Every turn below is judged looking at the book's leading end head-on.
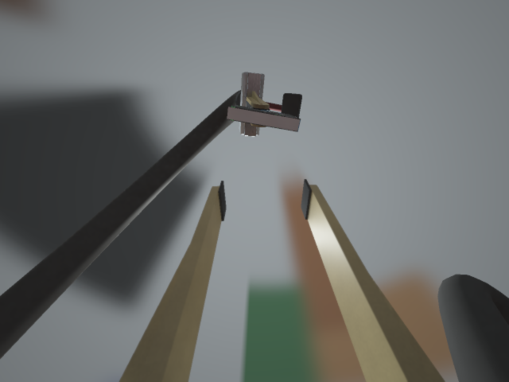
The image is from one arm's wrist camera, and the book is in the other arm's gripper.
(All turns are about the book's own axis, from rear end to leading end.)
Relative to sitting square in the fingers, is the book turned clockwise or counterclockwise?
Clockwise
